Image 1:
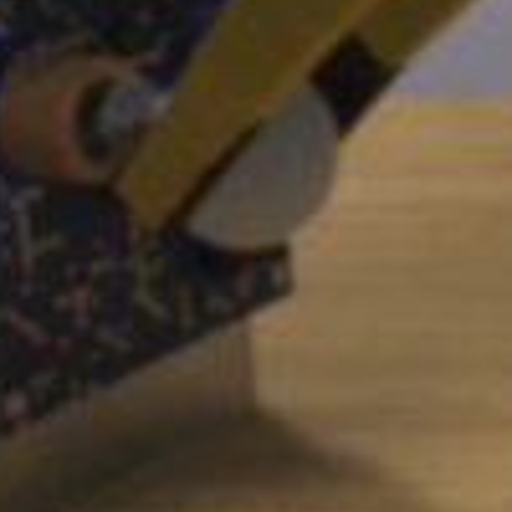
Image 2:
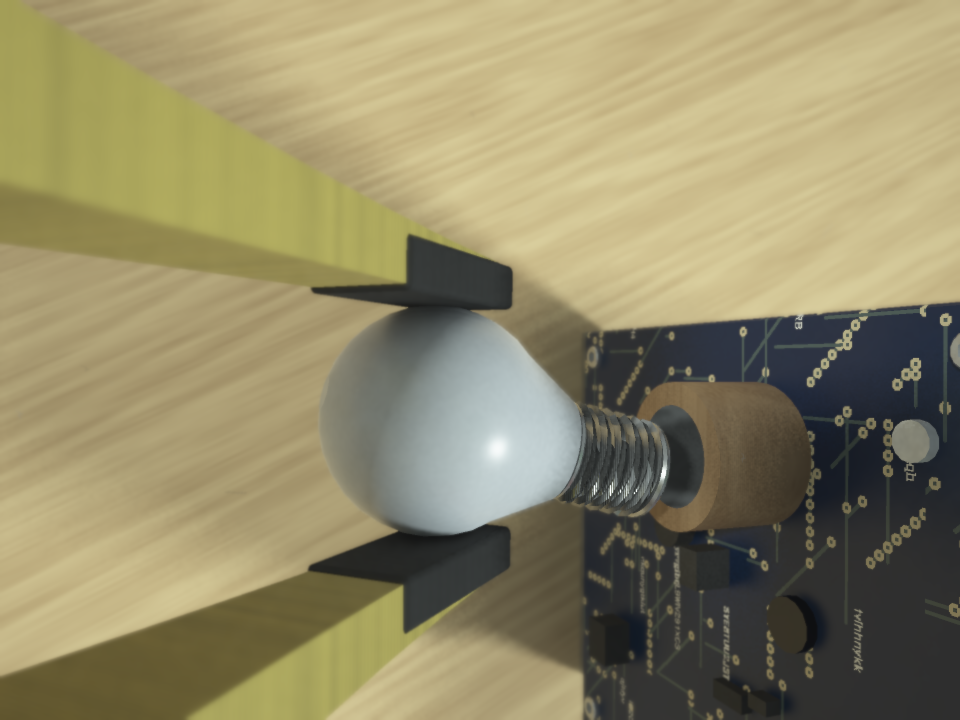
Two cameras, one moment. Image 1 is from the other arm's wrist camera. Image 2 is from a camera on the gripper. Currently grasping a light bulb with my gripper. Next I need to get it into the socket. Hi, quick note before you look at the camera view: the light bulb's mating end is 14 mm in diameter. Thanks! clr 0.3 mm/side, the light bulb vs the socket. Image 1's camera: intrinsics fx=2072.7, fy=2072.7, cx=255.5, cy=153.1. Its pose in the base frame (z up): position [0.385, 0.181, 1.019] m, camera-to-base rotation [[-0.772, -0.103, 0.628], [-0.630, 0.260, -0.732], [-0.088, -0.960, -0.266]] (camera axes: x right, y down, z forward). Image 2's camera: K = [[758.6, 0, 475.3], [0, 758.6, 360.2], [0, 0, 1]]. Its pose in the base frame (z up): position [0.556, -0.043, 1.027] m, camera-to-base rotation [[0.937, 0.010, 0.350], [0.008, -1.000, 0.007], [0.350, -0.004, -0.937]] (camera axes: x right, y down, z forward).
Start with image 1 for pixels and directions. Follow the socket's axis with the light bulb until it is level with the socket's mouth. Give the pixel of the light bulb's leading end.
(110, 117)

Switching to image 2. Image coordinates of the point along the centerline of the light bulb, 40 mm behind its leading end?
(367, 402)

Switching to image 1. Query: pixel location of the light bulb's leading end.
(132, 120)

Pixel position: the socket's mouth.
(103, 120)

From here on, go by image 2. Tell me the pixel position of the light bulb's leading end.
(642, 469)

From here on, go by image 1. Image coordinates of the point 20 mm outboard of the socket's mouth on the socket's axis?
(195, 132)

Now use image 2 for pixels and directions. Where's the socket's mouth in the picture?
(672, 456)

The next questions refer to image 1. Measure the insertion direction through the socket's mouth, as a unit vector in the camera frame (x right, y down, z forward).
[-0.77, -0.10, 0.63]

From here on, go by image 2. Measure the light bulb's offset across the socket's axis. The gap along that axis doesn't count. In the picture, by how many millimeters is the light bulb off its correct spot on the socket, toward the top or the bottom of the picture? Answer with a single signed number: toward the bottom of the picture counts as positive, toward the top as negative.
+1.7 mm

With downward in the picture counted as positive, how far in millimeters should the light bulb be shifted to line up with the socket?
-1.7 mm

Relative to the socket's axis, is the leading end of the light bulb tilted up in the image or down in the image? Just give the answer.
Down

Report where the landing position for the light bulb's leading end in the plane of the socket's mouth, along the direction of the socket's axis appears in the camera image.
(672, 468)

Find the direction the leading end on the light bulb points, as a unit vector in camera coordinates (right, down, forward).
[0.91, 0.25, 0.33]

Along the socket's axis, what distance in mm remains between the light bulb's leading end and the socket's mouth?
4.9 mm

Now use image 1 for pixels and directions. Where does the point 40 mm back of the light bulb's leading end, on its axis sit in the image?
(280, 163)

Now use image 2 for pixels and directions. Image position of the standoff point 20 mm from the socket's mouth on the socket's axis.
(544, 461)

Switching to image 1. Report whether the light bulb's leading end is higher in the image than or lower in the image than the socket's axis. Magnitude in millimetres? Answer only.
Higher, 0.6 mm

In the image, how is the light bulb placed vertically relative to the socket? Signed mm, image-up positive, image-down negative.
+0.6 mm
